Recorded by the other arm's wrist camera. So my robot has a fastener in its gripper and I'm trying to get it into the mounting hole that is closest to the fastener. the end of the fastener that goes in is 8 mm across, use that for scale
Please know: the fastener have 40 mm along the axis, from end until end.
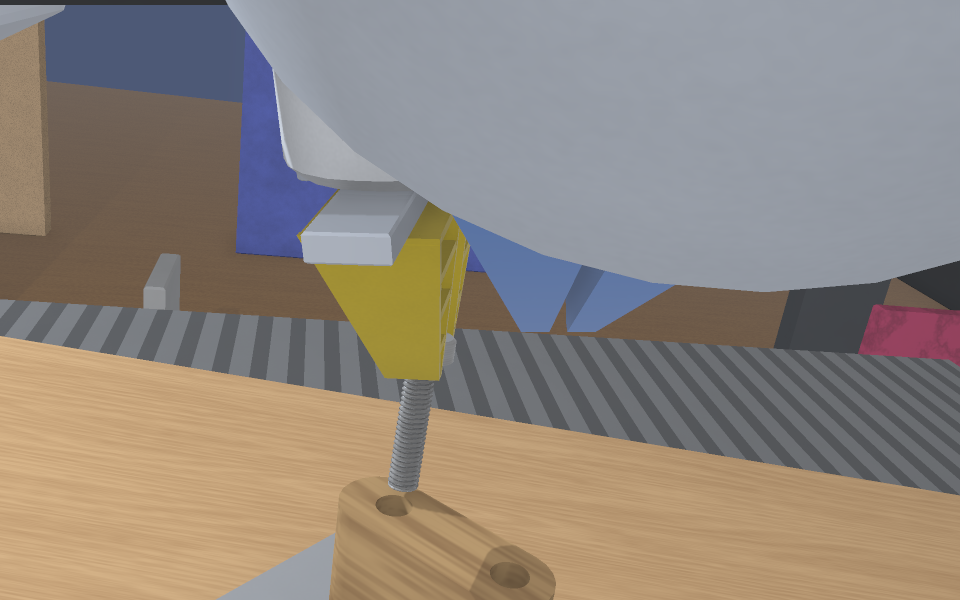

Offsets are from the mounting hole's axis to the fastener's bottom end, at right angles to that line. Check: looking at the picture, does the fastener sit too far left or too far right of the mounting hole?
Too far right
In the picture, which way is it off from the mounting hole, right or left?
right
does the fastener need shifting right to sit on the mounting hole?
no
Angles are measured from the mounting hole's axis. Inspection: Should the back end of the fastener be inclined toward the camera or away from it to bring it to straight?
The back end should be inclined 8° toward the camera.
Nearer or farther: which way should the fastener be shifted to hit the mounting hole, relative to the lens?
Nearer
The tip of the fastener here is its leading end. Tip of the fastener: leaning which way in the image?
Left
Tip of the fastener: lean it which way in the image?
Right
